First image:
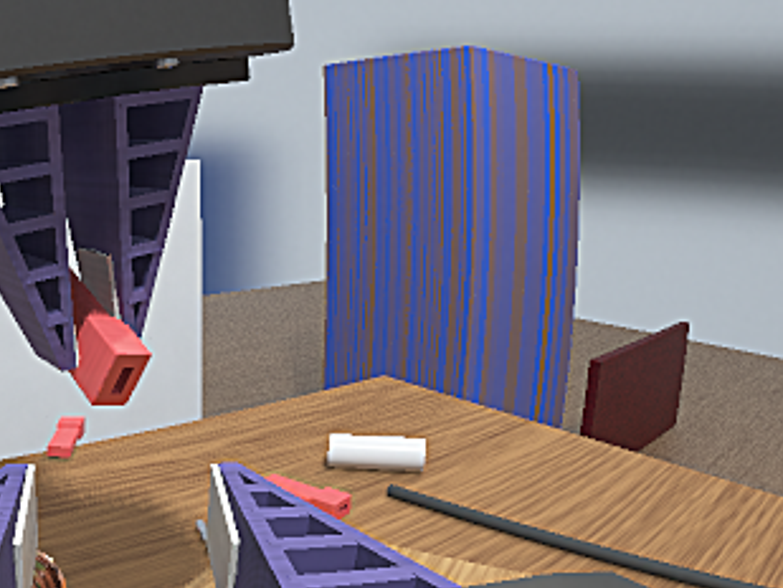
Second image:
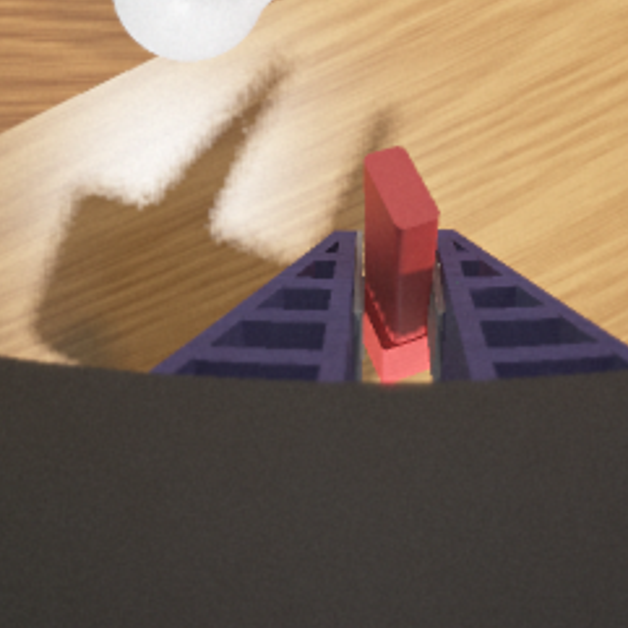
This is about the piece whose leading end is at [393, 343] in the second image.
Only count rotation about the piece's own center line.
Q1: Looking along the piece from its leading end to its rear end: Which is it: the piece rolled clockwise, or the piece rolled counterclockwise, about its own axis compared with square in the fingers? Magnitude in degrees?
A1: 21° clockwise
